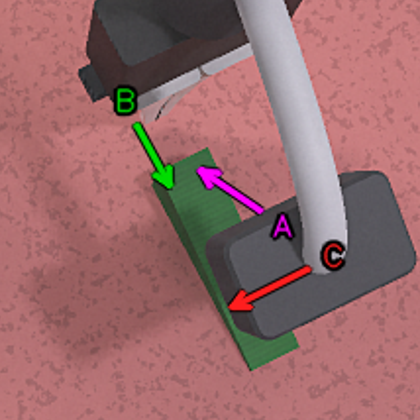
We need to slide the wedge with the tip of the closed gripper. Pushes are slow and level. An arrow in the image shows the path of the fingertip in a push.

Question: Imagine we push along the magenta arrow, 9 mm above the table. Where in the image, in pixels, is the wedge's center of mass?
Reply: (214, 238)

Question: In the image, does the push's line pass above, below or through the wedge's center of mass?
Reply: Above it

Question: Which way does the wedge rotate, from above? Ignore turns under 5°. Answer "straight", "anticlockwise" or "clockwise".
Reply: anticlockwise
